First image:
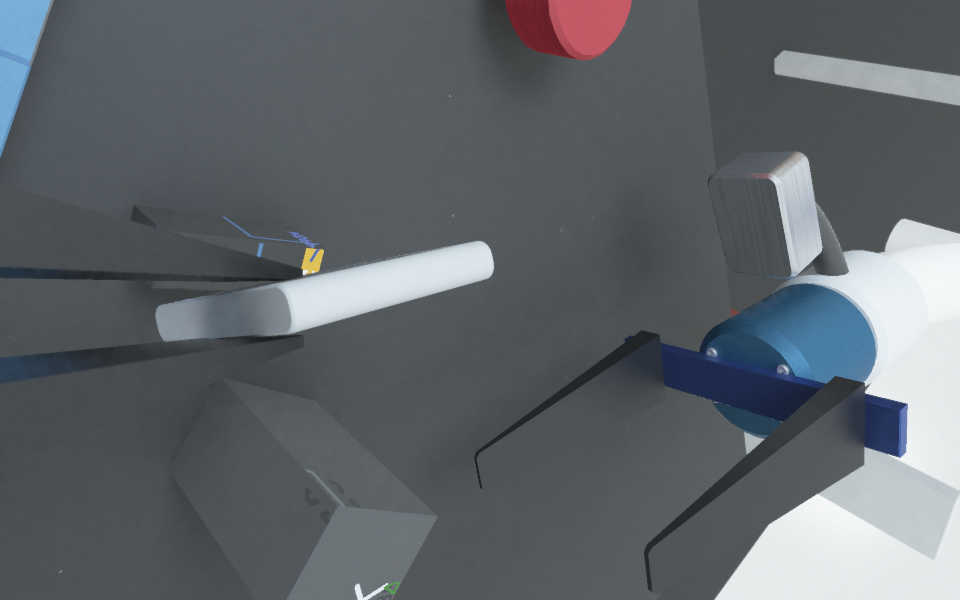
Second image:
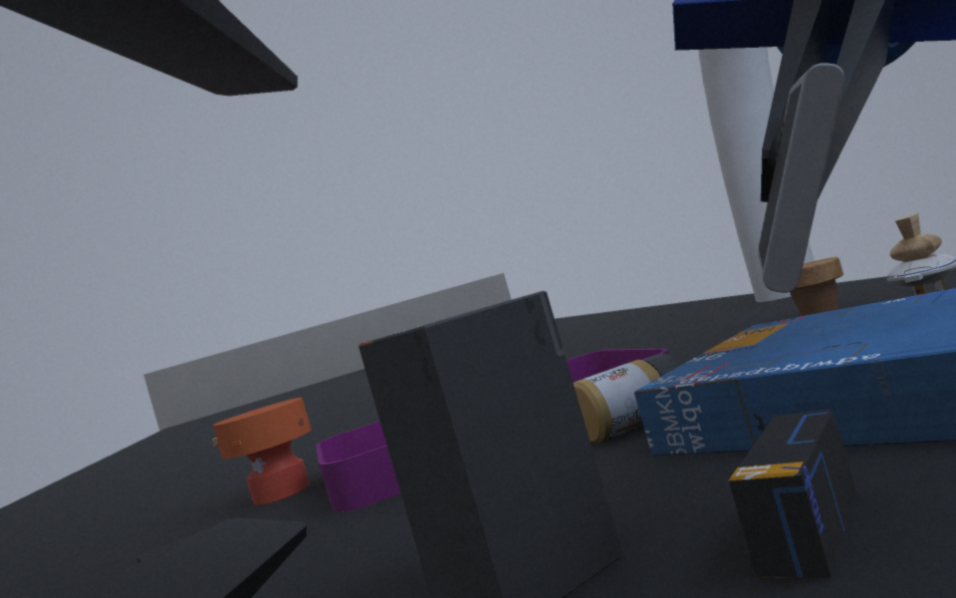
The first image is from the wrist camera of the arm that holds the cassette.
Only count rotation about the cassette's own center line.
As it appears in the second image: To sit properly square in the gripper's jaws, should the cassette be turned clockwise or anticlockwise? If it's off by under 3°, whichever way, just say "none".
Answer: Anticlockwise

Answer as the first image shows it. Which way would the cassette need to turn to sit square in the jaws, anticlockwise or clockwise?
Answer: Clockwise

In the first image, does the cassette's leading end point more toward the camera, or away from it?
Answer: Away

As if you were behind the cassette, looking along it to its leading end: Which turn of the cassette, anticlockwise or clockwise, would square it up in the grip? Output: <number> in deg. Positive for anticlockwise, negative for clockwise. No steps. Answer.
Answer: -4

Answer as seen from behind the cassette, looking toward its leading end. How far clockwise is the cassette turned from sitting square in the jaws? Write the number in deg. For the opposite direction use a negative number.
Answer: -4
